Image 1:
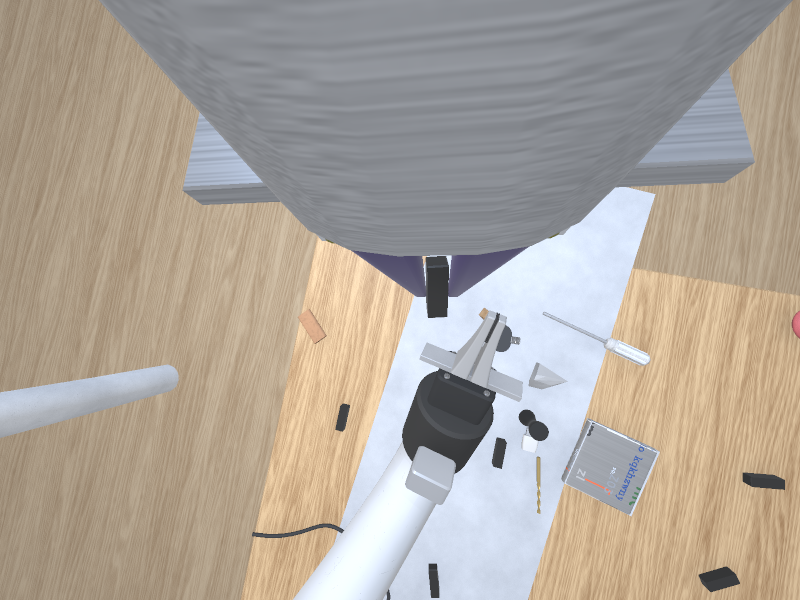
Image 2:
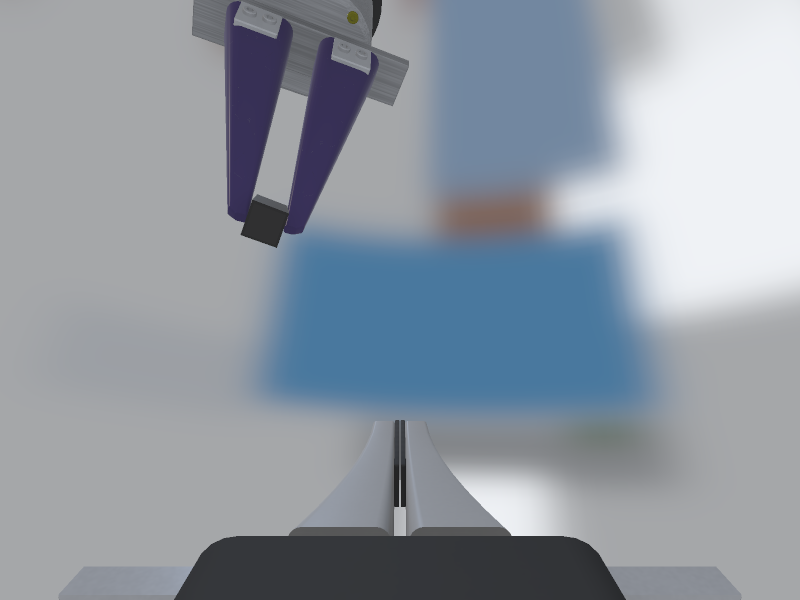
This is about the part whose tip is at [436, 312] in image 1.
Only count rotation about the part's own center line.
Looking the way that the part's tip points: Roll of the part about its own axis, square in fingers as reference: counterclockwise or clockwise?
counterclockwise
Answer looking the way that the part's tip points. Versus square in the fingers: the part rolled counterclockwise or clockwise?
counterclockwise
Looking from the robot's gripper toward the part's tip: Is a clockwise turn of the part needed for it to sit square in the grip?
yes
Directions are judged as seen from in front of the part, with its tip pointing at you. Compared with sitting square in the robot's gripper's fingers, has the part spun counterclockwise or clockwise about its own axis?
clockwise
